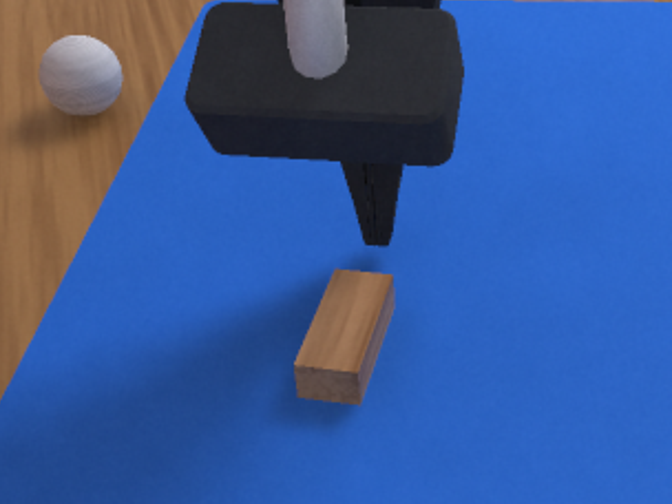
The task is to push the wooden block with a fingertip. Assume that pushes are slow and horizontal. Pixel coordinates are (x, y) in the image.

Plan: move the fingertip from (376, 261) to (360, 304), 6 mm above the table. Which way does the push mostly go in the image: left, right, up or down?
down

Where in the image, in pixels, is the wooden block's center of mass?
(347, 334)

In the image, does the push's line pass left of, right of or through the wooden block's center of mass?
Through it

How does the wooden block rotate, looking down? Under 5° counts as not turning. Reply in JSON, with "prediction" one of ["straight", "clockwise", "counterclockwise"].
{"prediction": "straight"}
